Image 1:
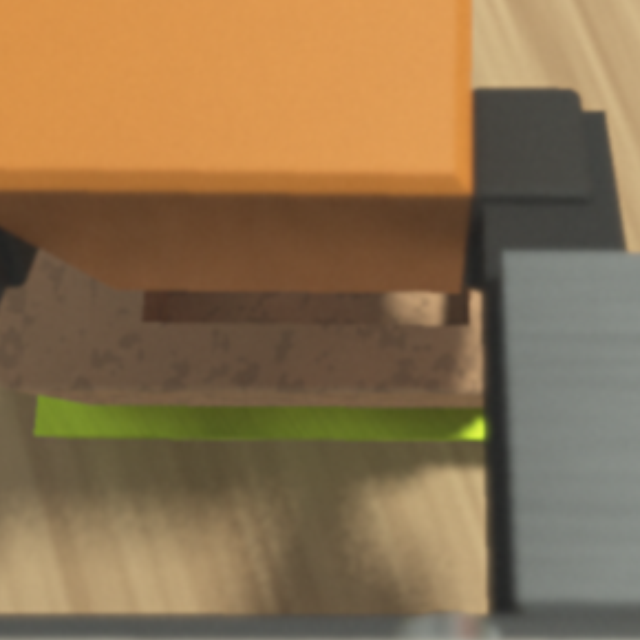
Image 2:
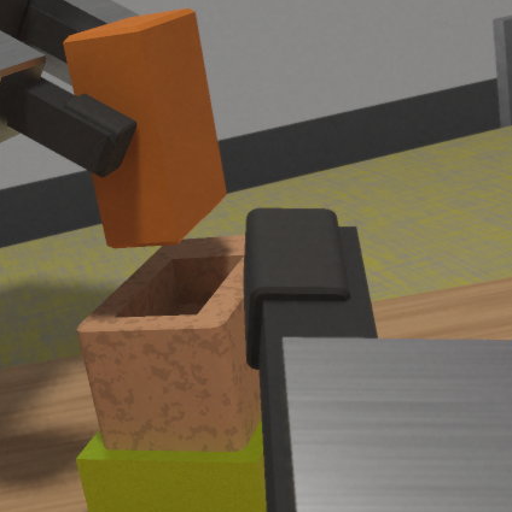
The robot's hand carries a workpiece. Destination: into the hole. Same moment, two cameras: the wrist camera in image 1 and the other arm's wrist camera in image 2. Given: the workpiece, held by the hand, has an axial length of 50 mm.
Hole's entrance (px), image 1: (310, 237)
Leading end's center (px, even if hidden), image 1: (293, 210)
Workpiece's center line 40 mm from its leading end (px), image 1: (232, 102)
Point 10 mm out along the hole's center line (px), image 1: (301, 221)
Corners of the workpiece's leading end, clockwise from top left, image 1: (142, 139), (450, 143), (448, 283), (130, 280)
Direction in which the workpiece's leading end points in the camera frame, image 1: [-0.02, 0.27, 0.96]
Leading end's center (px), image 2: (171, 223)
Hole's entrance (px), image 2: (183, 284)
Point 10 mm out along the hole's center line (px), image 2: (176, 247)
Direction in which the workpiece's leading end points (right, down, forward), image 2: [0.17, 0.94, 0.30]
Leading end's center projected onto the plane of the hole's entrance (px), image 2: (182, 284)
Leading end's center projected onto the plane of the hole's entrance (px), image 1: (309, 239)
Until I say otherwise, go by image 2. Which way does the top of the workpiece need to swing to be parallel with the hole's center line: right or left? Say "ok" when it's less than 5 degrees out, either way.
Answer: ok
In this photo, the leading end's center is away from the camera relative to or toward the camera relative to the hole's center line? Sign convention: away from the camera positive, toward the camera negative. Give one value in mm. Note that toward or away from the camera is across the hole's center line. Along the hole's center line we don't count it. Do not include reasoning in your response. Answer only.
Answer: 0.2
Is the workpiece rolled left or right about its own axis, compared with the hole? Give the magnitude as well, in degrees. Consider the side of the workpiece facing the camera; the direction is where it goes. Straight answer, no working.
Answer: 0.0 degrees
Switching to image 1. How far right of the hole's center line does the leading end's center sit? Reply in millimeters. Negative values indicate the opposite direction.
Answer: -0.1
